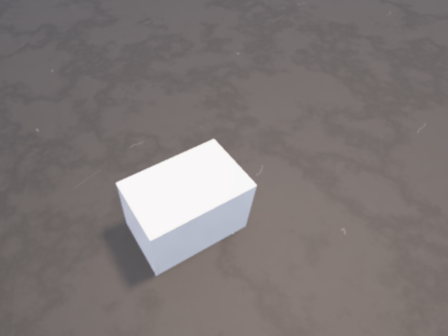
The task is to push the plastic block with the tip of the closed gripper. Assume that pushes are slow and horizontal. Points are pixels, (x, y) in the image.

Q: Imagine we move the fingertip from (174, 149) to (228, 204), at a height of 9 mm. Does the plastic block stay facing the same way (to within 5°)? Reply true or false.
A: false
